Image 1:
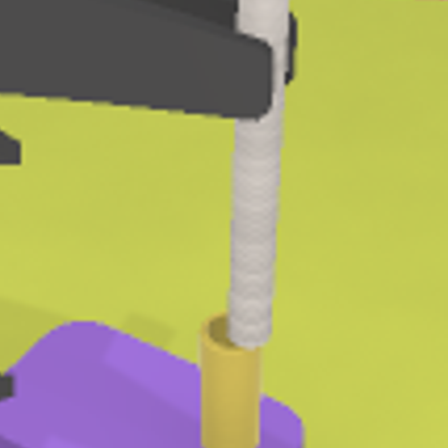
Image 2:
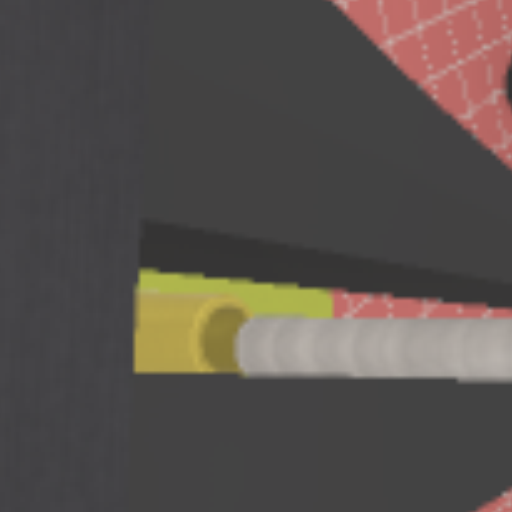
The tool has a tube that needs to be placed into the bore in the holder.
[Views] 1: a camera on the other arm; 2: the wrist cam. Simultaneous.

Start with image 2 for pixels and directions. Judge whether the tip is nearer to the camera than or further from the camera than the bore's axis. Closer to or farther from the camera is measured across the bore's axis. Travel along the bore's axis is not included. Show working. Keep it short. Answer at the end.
Image 2: tip at (256, 346), bore at (227, 339)
Image 1: tip at (249, 333), bore at (231, 329)
Let g be the gap along the axis, d the offset away from image 2's camera, and s the offset downward in image 2
s ≈ 0.9 mm
In image 2 it looks 3.7 mm out along the axis: 0.76 g + 0.65 d = 3.7
In image 1 it looks 3.6 mm across the axis (right is positive): 0.93 d - 0.36 s = 3.6
Solving: g = 1.3 mm, d = 4.2 mm
Final answer: further

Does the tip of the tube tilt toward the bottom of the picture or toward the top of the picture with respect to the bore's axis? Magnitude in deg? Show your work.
Tip at (256, 346)
30 mm back along its center line: (449, 349)
If it were straight, that would be at (448, 353)
The difference has a component of 4.6 px toward the top of the picture
At about 7.4 px/mm, that's 4.6 / 7.4 = 0.6 mm
Its back end leans asin(0.6 / 30) = 1° that way, so its tip points toward the bottom of the picture
Final answer: down, 1°

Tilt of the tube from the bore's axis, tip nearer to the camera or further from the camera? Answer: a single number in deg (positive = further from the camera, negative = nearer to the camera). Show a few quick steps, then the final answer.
If it were straight, the tube would be seen about 51° from end-on
It's seen about 51° from end-on
Its back end leans 51 - 51 = 0°
Final answer: 0
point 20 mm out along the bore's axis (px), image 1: (232, 250)
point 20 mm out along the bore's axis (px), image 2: (355, 344)
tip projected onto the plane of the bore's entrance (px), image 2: (249, 346)
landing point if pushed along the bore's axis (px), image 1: (249, 338)

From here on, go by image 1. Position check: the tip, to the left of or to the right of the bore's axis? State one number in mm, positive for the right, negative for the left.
3.6

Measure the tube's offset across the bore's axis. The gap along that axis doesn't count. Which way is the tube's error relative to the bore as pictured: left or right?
Right

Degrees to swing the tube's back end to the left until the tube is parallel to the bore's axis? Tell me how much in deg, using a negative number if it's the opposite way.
1
